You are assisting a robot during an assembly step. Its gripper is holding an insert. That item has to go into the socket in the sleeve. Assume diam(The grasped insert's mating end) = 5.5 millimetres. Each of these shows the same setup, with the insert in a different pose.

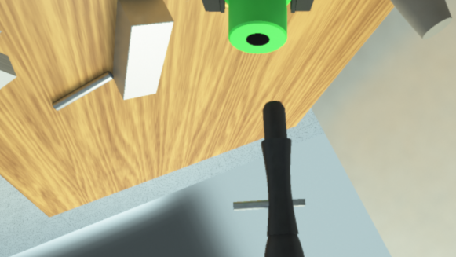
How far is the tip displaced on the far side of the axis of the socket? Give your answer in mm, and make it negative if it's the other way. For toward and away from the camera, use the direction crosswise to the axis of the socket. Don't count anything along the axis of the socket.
-1.7
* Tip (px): [273, 104]
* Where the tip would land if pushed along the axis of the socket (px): [273, 35]

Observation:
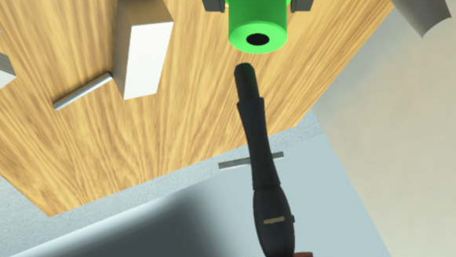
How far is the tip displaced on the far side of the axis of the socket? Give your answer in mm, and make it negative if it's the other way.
2.3
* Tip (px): [243, 66]
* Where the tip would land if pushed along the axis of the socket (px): [243, 44]

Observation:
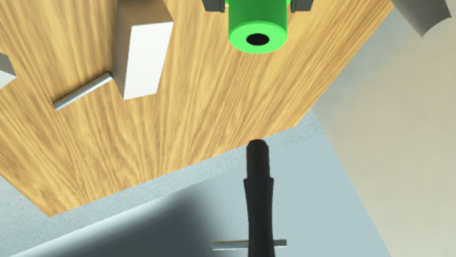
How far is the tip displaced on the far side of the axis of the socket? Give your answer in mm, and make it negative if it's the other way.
-1.7
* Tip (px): [257, 142]
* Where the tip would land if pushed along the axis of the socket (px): [257, 36]
